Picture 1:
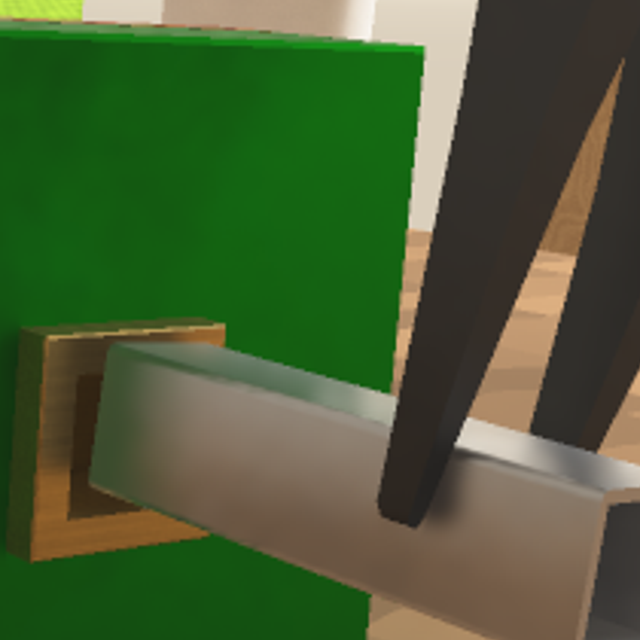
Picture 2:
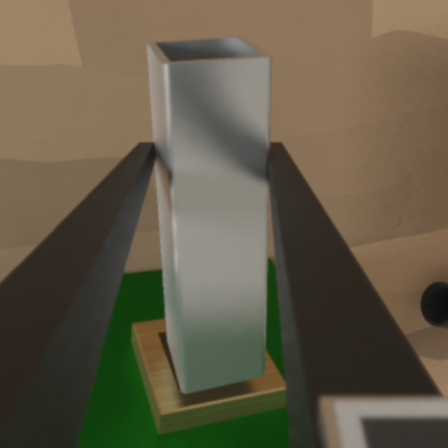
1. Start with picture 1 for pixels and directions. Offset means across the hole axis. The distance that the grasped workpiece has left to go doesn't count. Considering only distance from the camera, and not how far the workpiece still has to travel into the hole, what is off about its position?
It is too close to the camera
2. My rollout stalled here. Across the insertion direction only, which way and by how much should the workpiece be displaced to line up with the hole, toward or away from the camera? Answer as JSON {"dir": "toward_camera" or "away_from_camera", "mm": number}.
{"dir": "away_from_camera", "mm": 2}
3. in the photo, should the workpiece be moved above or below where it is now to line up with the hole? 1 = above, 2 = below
2
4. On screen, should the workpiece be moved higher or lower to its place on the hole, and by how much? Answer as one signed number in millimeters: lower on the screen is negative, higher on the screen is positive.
-4 mm
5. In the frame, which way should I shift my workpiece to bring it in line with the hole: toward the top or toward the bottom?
bottom
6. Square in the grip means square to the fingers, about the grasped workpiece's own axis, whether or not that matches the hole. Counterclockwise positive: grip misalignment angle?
+17°
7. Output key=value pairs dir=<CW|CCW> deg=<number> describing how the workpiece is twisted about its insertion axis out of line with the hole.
dir=CW deg=4
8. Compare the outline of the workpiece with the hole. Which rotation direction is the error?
Clockwise
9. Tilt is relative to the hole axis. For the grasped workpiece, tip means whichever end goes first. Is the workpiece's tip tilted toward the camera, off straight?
Yes.
